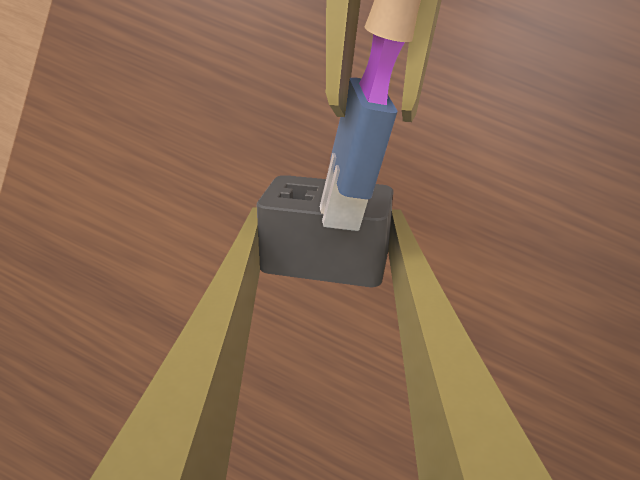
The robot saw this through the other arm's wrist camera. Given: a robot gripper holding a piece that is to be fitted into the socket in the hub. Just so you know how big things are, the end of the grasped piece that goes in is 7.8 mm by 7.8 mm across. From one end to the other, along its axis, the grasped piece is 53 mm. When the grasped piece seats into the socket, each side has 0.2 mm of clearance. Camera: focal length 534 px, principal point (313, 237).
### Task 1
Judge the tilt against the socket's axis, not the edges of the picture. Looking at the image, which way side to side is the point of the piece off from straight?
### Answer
Left

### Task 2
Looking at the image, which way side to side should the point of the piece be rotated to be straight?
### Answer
Right

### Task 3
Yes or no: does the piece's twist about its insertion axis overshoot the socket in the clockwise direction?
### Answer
No

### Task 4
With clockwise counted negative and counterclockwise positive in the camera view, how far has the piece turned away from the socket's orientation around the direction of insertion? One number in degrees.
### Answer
+18°

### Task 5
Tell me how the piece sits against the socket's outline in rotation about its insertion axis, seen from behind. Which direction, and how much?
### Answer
Counterclockwise, 18 degrees

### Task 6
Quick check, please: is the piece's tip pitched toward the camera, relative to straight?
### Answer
No

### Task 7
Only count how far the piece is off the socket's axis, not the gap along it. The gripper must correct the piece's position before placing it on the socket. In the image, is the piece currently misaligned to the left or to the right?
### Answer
To the right

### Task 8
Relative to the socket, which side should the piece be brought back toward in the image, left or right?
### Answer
Left

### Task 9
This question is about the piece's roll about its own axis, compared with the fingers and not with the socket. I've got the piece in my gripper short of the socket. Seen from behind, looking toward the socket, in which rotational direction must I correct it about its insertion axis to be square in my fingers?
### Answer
Clockwise

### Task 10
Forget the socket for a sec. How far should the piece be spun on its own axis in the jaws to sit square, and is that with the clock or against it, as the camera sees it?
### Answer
18 degrees with the clock

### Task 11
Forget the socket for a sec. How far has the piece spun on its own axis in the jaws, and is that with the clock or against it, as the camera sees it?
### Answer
18 degrees against the clock

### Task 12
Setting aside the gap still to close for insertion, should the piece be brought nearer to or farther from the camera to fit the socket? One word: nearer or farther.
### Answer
farther

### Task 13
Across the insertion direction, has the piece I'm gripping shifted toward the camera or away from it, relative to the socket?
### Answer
It has shifted toward the camera.
